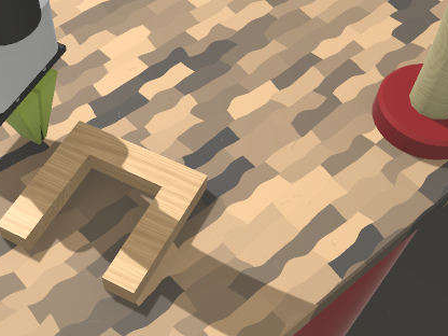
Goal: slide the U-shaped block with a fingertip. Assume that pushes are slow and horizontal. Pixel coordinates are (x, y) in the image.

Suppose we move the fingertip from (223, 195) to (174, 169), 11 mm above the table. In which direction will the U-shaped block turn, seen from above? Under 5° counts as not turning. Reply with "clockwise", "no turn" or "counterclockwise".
counterclockwise
